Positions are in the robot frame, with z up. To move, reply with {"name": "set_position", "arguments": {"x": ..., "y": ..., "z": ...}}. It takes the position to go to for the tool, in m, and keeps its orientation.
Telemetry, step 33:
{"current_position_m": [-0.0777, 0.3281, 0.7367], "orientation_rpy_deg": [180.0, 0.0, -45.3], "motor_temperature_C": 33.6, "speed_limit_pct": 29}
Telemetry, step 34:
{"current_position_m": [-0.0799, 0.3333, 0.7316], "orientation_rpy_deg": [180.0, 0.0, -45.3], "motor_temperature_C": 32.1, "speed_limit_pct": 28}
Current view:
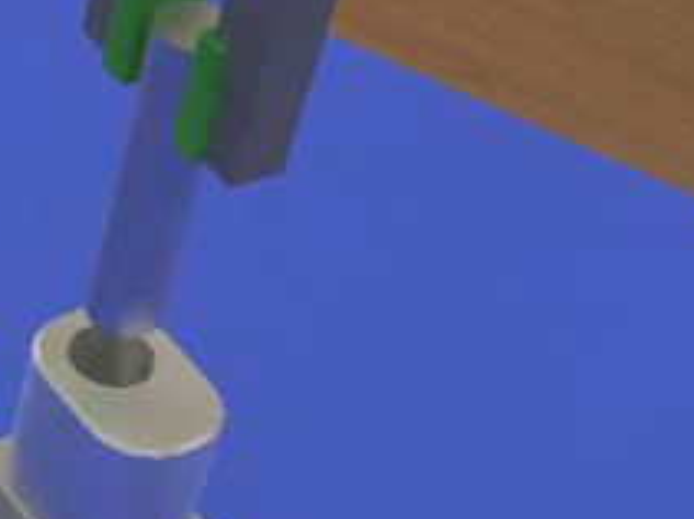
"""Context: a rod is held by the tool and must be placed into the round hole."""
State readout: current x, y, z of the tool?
[-0.0799, 0.3333, 0.7316]
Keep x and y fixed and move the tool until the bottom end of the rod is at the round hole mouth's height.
{"name": "set_position", "arguments": {"x": -0.0799, "y": 0.3333, "z": 0.7200}}
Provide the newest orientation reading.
[180.0, 0.0, -45.3]
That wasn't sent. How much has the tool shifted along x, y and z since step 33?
[-0.0022, 0.0052, -0.0051]
